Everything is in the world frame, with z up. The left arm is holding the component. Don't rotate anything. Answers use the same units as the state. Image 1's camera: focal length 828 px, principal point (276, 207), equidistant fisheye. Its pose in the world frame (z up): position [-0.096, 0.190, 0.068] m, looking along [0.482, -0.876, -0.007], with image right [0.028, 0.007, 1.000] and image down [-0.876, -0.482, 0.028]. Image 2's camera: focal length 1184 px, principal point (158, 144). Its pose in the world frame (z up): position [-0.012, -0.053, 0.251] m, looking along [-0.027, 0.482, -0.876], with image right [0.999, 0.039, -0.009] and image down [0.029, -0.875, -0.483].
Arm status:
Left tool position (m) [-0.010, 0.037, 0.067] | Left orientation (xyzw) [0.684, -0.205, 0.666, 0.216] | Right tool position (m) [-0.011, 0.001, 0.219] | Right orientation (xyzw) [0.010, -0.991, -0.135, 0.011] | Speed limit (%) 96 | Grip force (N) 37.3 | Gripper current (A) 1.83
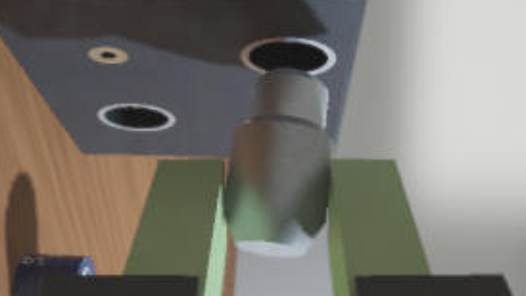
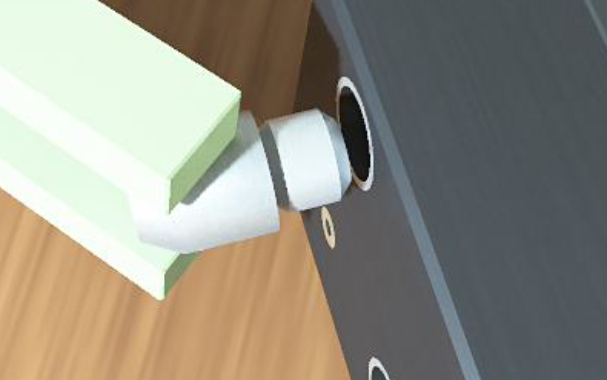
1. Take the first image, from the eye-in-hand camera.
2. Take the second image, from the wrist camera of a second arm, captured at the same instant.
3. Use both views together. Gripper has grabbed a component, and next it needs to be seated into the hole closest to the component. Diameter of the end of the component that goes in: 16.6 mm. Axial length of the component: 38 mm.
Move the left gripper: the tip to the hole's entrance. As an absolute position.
[-0.007, 0.041, 0.066]
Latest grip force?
37.3 N
